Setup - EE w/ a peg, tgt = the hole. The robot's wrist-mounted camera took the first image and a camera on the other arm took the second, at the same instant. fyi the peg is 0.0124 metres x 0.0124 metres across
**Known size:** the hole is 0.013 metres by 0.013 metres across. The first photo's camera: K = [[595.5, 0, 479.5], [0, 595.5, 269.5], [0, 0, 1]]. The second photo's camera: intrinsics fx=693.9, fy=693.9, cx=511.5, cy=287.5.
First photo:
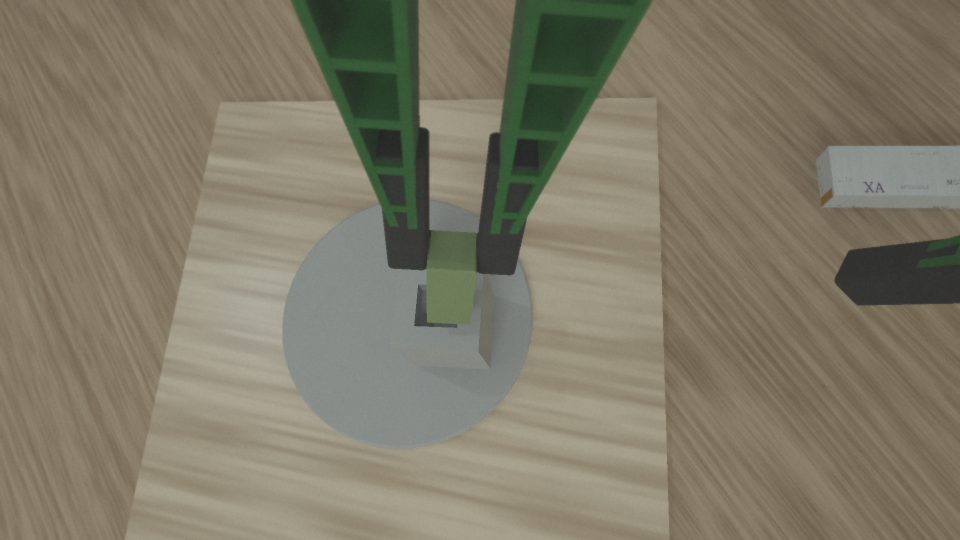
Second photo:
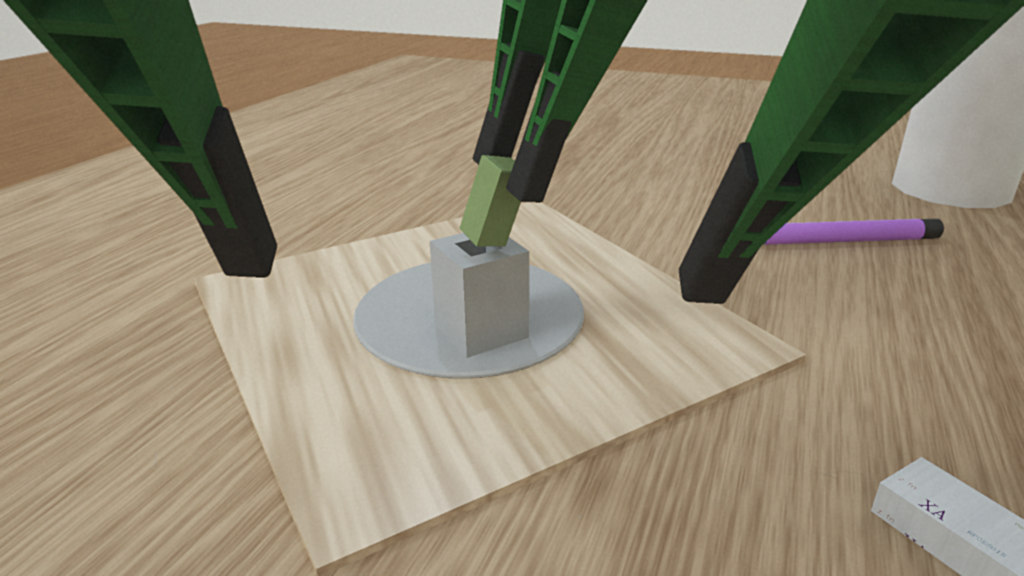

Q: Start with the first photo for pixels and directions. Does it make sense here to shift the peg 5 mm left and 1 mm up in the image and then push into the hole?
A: No. Tilt the peg's top 10 degrees left and 15 degrees down in the image, pivoting on its tip. Twist it 3 degrees clockwise, as seen from its top. Then make that move, and push it straight in.
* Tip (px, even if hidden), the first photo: [449, 305]
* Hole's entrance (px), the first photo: [437, 305]
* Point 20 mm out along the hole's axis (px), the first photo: [424, 287]
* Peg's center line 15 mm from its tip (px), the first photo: [451, 278]
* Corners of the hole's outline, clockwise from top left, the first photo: [418, 284], [460, 285], [457, 327], [414, 326]
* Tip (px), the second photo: [482, 238]
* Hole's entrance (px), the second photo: [478, 245]
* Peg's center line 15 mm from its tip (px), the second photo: [494, 199]
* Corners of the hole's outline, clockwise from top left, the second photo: [454, 243], [485, 235], [503, 248], [471, 256]
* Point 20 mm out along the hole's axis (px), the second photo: [477, 193]
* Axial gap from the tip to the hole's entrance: 5 mm
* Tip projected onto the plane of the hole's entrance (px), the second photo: [482, 251]
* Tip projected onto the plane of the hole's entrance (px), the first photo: [452, 309]
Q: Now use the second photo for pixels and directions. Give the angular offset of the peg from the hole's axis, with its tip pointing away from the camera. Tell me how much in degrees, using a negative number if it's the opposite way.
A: 1
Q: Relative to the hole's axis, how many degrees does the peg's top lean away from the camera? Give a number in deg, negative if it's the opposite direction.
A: -1
